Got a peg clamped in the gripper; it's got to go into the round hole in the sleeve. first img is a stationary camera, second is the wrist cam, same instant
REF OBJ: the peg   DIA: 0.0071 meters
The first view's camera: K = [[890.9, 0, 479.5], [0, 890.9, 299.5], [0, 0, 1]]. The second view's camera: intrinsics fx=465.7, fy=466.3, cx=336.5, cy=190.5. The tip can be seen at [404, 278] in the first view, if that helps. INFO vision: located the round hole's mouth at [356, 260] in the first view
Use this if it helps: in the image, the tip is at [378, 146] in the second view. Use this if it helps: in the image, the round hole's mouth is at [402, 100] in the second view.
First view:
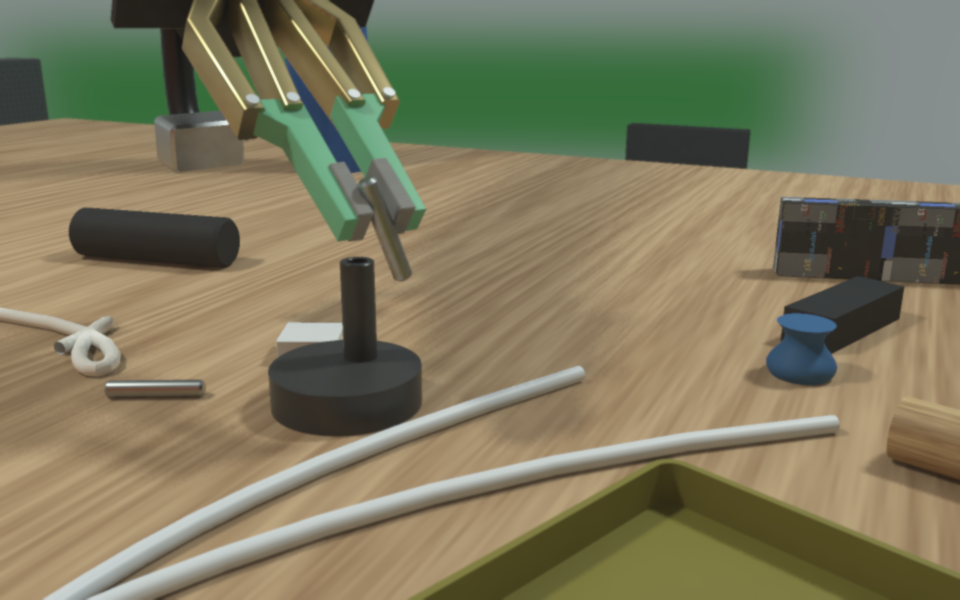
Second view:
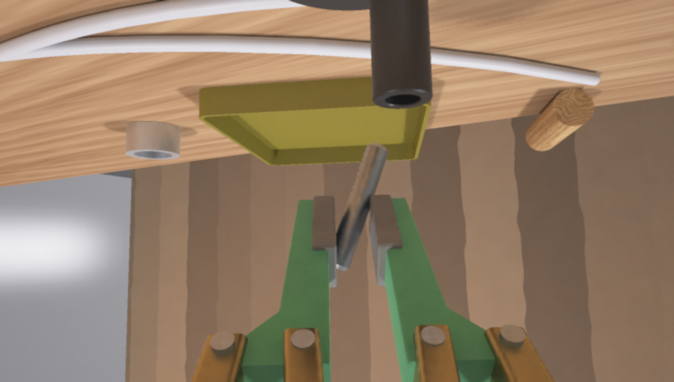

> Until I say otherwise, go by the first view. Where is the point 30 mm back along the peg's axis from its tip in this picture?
[374, 202]
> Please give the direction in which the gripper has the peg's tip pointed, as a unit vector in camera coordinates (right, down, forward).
[0.29, 0.84, 0.46]
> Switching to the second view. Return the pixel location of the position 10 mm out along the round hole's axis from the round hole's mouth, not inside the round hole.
[404, 144]
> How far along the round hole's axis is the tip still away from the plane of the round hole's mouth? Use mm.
2.2 mm
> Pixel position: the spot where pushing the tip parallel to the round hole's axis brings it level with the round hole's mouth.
[378, 139]
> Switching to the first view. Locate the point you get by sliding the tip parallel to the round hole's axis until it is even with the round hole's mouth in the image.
[404, 284]
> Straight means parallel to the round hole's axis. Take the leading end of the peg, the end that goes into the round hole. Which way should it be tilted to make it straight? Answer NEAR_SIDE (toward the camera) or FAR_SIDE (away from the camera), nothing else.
NEAR_SIDE
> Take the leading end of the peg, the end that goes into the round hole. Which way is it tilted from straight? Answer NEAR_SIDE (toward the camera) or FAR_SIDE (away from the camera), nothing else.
FAR_SIDE
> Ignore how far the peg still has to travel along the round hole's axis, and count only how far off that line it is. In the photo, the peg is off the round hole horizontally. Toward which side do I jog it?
The left side
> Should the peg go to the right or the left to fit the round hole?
It should go to the left.
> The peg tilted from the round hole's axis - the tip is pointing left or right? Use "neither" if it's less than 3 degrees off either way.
right
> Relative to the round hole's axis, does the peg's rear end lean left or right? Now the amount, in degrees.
left, 18 degrees
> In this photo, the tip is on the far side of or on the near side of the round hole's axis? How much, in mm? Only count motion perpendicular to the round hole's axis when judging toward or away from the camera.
near side, 33.1 mm
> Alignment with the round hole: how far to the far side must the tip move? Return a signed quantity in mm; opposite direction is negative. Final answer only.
33.1
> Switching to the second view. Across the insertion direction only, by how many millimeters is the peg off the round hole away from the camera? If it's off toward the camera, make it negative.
+36.8 mm
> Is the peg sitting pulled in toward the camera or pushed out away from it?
Pushed out away from the camera, 36.8 mm.
